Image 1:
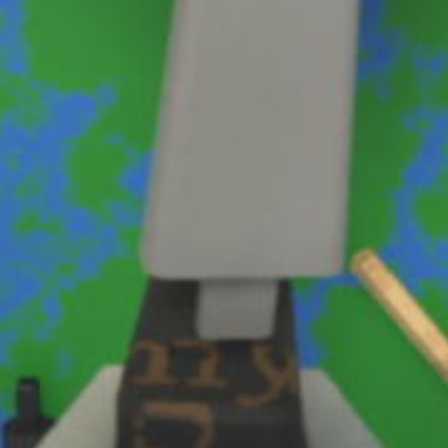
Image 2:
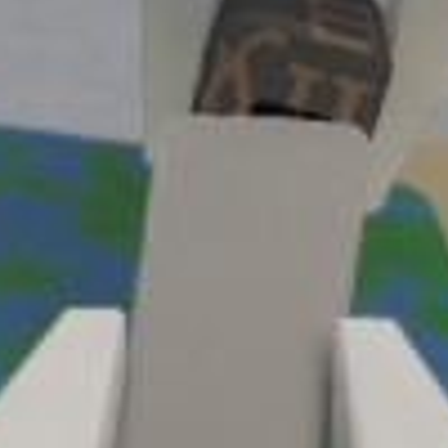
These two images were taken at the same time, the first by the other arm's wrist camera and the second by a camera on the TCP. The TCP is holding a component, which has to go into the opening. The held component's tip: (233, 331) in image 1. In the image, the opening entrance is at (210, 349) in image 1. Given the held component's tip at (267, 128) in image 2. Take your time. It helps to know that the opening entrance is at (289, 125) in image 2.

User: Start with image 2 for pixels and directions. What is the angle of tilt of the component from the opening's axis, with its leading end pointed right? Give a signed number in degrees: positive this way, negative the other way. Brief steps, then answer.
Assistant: Leading end at (267, 128)
50 mm back along its center line: (228, 391)
If it were straight, that would be at (271, 432)
The difference has a component of 41.6 px left
At about 14.94 px/mm, that's 41.6 / 14.94 = 2.8 mm
Its tail end leans asin(2.8 / 50) = 3° that way, so its leading end points right
Answer: 3

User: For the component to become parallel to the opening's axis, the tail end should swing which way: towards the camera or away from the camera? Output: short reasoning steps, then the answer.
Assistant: If it were straight, the component would be seen about 23° from end-on
It's seen about 20° from end-on
Its tail end leans 23 - 20 = 3° towards the camera, so its leading end points away from the camera
Answer: away

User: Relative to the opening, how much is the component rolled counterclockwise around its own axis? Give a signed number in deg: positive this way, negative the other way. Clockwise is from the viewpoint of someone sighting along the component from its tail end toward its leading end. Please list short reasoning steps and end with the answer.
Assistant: Across its leading end, its midline runs from (228, 126) to (305, 130)
Matched to the opening, that would run from (230, 117) to (304, 139)
So it's rolled about 13° counterclockwise
Answer: 13

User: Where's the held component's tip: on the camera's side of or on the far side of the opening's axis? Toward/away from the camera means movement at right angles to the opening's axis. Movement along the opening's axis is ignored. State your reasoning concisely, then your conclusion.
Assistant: Image 2: leading end at (267, 128), opening at (289, 125)
Image 1: leading end at (233, 331), opening at (210, 349)
Let g be the gap along the axis, d the offset away from image 2's camera, and s the offset to the right in image 2
s ≈ -2.2 mm
In image 2 it looks 0.1 mm out along the axis: 0.4 g + 0.92 d + 0.02 s = 0.1
In image 1 it looks 1.8 mm out along the axis: 0.86 g + 0.49 d - 0.13 s = 1.8
Solving: g = 2.2 mm, d = -0.8 mm
Answer: camera's side

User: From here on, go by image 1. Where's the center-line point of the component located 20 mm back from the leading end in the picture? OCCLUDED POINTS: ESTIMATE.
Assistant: (252, 146)

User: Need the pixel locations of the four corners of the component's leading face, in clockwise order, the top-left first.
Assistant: (194, 325), (266, 323), (273, 337), (198, 340)

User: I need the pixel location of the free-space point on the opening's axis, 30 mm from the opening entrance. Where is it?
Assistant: (214, 61)

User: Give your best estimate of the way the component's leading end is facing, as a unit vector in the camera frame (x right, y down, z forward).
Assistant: [-0.08, 0.96, 0.28]

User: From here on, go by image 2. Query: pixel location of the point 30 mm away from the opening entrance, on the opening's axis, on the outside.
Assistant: (296, 275)

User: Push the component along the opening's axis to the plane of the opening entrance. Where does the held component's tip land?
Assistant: (267, 119)

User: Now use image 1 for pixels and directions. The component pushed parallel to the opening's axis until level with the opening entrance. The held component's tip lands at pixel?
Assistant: (233, 350)

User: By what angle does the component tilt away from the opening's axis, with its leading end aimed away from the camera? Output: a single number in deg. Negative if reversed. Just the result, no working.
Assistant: 2
